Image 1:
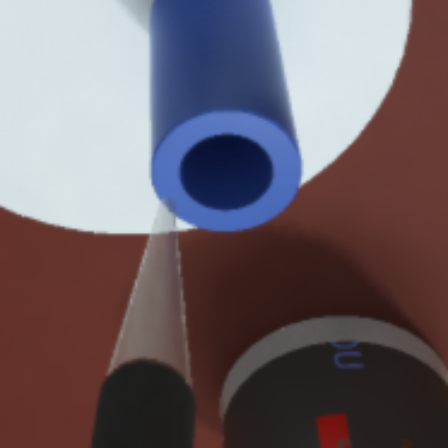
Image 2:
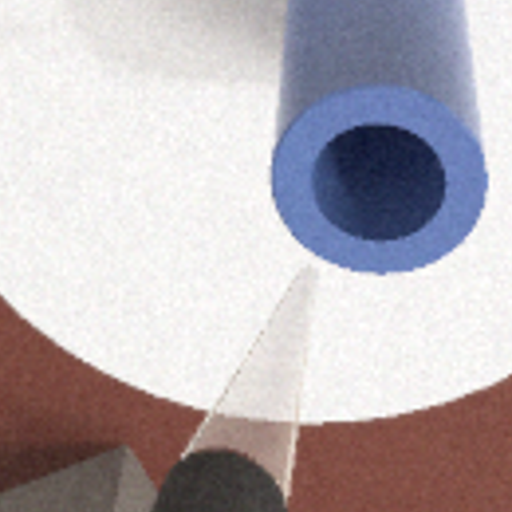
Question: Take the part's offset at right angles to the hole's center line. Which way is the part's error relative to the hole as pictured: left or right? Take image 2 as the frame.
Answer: Left
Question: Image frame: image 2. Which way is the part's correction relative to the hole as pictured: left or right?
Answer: Right
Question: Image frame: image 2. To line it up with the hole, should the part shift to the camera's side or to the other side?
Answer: the camera's side
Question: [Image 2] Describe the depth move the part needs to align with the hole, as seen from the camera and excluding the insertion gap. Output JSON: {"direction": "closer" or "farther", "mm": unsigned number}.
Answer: {"direction": "closer", "mm": 6.4}
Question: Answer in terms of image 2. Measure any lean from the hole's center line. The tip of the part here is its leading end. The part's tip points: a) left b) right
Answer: b
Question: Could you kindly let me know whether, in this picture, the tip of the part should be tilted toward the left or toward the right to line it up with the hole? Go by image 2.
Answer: The tip should be tilted toward the left.
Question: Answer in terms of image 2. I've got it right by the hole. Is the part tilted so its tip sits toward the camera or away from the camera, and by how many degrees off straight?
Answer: Tip away from the camera, 2°
